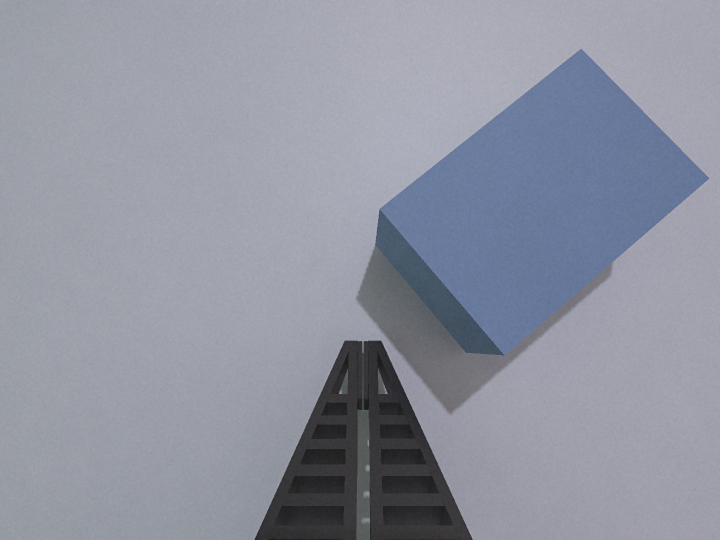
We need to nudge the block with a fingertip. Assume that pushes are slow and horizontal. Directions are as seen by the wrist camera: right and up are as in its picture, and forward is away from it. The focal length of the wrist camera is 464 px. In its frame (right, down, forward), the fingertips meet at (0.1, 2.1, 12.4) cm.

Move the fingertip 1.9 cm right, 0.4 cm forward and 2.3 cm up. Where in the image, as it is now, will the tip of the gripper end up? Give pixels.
(430, 259)

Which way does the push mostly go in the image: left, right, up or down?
up

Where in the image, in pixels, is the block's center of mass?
(517, 216)

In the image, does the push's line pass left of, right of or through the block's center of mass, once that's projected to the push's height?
Left of it

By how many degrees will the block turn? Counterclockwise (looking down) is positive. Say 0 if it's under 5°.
-6

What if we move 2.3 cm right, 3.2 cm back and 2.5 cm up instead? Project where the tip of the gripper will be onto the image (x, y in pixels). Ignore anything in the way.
(478, 247)

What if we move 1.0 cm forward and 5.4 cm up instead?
(362, 153)

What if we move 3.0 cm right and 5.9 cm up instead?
(474, 125)

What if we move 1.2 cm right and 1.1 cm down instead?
(408, 386)
